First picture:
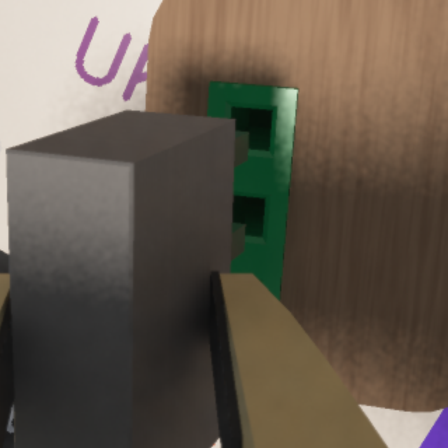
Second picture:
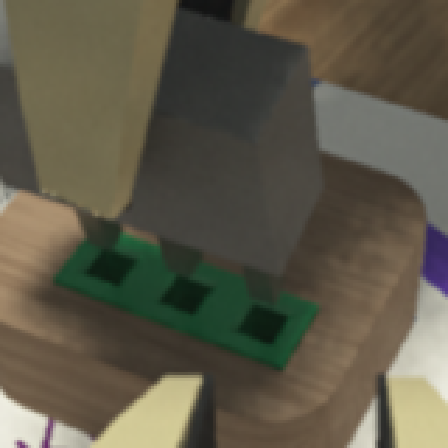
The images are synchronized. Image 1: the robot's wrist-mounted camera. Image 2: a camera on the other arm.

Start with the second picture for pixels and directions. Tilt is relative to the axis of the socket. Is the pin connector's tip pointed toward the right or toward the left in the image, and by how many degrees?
Toward the right, 6°
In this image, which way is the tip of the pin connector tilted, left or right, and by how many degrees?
Right, 6 degrees
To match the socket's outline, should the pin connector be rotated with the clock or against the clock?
with
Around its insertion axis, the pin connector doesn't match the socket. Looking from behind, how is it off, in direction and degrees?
Counter-clockwise by 2°
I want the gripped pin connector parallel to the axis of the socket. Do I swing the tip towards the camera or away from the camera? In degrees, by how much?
Towards, 9°
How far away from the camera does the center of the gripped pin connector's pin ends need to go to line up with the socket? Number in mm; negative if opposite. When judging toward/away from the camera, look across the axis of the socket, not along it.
+0.7
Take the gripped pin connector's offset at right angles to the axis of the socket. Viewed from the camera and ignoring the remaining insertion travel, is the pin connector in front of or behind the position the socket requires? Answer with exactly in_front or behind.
in_front
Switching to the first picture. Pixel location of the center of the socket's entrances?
(243, 217)
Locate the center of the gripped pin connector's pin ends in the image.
(231, 235)
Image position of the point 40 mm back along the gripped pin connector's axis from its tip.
(84, 339)
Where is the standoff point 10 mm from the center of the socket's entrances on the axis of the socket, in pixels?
(230, 236)
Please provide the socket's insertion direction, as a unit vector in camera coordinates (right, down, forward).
[0.25, -0.27, 0.93]
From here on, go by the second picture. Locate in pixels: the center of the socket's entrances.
(185, 291)
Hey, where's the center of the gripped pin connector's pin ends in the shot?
(185, 263)
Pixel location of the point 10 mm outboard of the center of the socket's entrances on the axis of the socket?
(178, 242)
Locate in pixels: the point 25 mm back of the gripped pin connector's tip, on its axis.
(149, 150)
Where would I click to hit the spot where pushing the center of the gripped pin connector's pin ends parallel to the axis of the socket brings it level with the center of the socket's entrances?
(189, 294)
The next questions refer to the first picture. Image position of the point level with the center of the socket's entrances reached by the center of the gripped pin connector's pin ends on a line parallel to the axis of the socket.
(240, 222)
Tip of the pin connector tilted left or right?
Right
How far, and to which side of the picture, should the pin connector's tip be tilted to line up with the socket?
11° to the left
